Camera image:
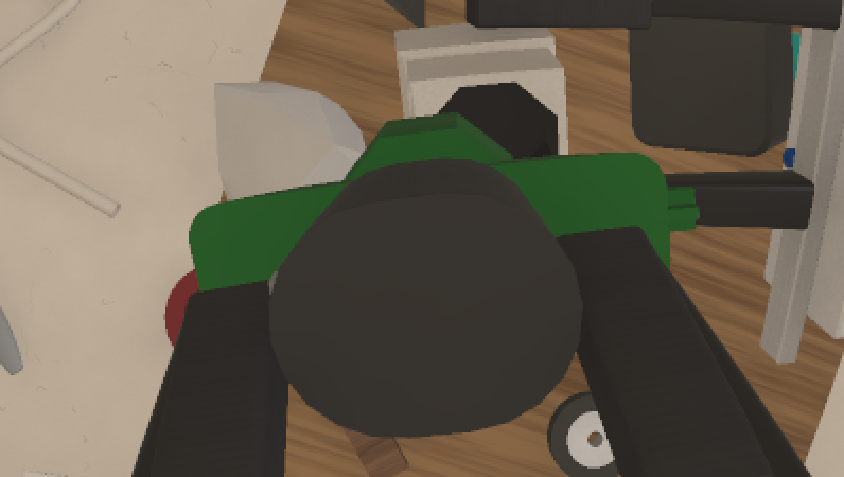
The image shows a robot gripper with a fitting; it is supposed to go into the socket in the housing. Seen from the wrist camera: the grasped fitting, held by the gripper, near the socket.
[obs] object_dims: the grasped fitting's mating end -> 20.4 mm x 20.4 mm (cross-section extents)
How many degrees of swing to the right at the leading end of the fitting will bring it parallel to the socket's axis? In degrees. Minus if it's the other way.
-2
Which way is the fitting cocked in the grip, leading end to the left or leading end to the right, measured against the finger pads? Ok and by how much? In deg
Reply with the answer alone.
Right, 4°
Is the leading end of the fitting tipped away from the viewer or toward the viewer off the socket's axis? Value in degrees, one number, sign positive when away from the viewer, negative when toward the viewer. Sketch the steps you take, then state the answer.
Leading end at (433, 187)
30 mm back along its center line: (429, 255)
If it were straight, that would be at (448, 293)
The difference has a component of 40.1 px toward the viewer
At about 9.05 px/mm, that's 40.1 / 9.05 = 4.4 mm
Its tail end leans asin(4.4 / 30) = 8° that way, so its leading end points away from the viewer
So: 8
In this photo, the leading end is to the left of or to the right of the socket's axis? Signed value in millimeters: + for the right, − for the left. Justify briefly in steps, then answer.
Leading end at (433, 187), socket at (493, 147)
Gap along the axis ≈ 26.7 mm
Pushed straight in, it lands at (424, 128)
Its miss has a component of 61.7 px to the left
Scale that way ≈ 6.37 px/mm
Offset = 61.7 / 6.37 = 9.7 mm
So: -9.7
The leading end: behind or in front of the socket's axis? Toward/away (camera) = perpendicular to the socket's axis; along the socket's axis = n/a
In front
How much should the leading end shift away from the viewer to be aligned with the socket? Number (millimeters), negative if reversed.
5.9
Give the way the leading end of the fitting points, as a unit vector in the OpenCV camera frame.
[0.06, -0.44, 0.90]
